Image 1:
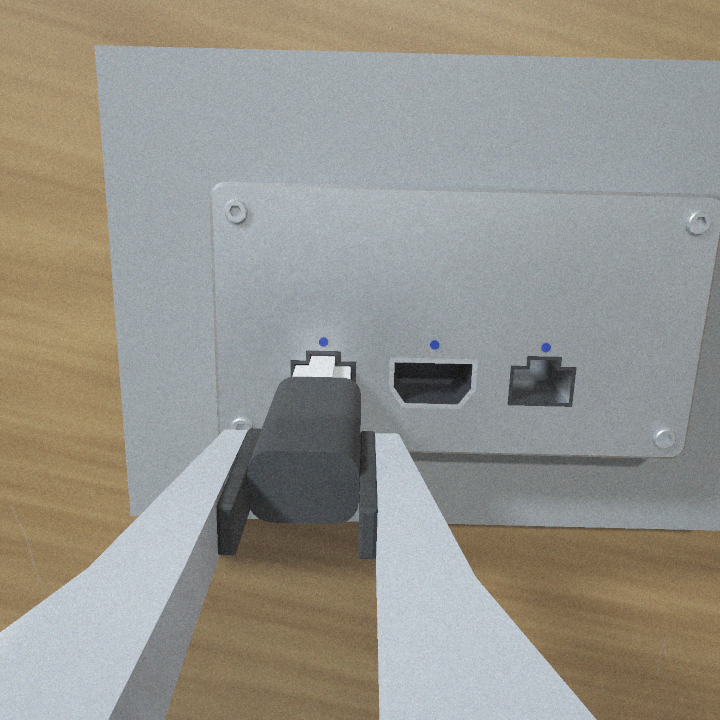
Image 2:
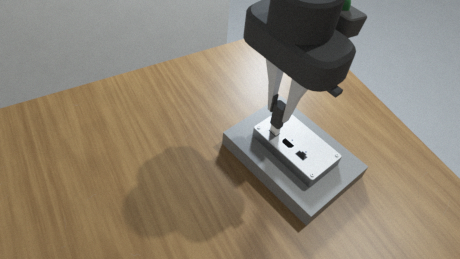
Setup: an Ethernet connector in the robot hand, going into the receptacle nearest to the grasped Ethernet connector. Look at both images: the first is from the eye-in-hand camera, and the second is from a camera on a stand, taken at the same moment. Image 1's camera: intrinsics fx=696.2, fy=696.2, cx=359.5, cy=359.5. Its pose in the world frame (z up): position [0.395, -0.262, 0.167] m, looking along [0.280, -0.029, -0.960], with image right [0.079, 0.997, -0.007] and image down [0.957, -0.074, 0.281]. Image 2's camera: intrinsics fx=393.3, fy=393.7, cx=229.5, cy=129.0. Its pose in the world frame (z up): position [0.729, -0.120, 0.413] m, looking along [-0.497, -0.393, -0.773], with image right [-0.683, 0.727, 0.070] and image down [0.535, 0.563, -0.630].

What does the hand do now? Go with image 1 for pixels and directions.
It's lined up and straight, so push it straight in.
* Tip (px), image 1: (323, 380)
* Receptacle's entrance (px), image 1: (323, 380)
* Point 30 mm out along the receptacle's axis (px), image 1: (313, 434)
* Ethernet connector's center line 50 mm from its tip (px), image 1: (303, 486)
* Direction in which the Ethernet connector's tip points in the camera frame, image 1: [0.01, -0.28, 0.96]
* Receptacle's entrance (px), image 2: (274, 131)
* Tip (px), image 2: (274, 131)
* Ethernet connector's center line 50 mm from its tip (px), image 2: (281, 105)
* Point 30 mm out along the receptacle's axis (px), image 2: (278, 116)
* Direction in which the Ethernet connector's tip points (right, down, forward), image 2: [-0.07, 0.63, 0.77]
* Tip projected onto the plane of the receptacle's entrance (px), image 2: (274, 131)
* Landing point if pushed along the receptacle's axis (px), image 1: (323, 380)
